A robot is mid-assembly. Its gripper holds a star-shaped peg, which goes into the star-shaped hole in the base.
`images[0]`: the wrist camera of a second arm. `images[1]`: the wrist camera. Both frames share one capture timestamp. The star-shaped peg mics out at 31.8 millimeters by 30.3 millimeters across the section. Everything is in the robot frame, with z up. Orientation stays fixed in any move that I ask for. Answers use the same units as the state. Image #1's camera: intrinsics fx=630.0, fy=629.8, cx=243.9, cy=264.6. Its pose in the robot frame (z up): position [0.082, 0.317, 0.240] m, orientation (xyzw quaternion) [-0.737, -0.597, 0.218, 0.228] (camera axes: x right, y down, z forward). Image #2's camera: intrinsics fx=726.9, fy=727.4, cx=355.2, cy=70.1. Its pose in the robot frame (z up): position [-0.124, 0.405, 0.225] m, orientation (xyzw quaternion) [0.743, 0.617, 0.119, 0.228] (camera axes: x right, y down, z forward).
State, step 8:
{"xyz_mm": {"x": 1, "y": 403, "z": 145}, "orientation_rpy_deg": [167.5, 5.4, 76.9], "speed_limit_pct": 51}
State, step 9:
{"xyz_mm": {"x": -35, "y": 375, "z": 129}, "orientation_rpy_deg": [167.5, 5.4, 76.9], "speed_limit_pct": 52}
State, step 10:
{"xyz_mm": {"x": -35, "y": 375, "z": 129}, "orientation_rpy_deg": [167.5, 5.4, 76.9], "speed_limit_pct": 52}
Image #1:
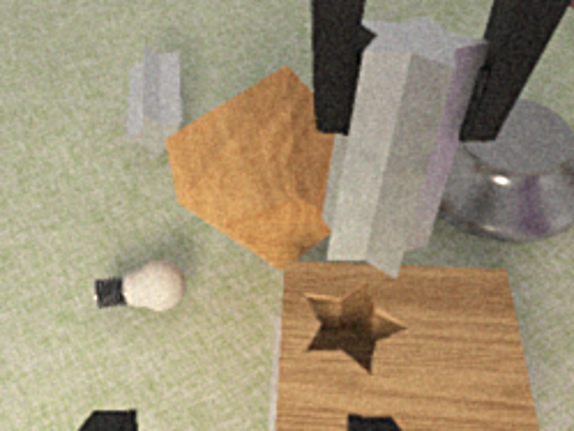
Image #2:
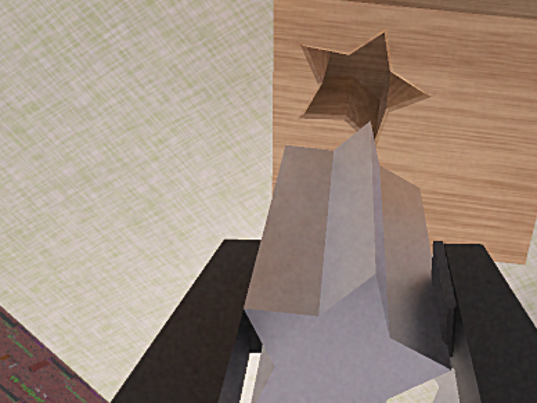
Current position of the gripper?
{"x": -35, "y": 375, "z": 129}
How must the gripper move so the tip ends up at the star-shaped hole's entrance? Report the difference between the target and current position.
{"x": 0, "y": -2, "z": -45}
